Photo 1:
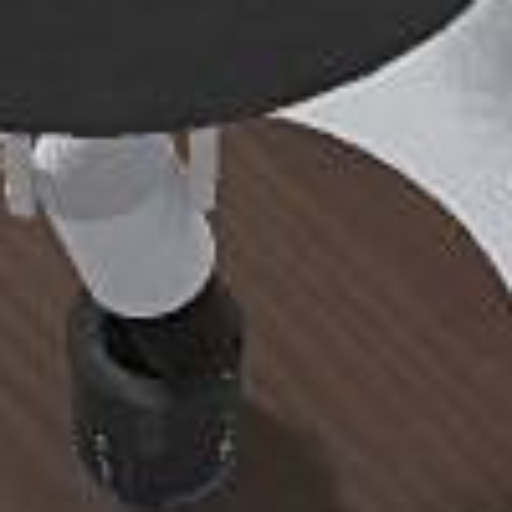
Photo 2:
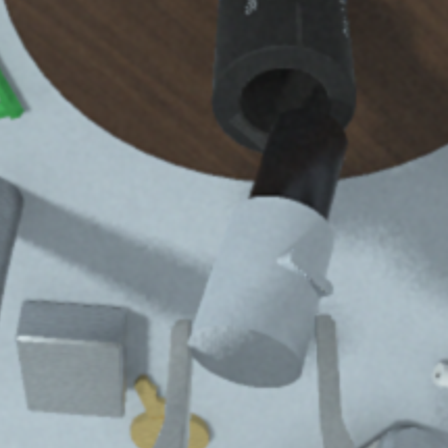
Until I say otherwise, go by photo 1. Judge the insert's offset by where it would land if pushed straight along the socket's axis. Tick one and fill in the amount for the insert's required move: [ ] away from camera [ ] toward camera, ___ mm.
Away from camera, 3.4 mm

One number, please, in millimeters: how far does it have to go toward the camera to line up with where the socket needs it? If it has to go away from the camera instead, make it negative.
-3.4 mm

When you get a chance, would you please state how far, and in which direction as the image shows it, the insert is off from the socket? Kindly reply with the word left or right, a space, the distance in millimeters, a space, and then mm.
right 4.3 mm

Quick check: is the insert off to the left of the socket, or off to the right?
It's off to the right.

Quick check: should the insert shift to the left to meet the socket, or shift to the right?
It should shift to the left.

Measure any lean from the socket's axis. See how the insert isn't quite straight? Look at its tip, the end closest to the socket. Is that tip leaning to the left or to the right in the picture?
Right

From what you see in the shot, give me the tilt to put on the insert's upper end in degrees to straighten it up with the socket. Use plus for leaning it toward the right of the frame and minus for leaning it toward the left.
14°

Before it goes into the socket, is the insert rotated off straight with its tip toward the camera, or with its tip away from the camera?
It's rotated with its tip away from the camera.

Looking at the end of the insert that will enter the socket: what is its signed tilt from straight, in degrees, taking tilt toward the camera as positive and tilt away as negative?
-5°
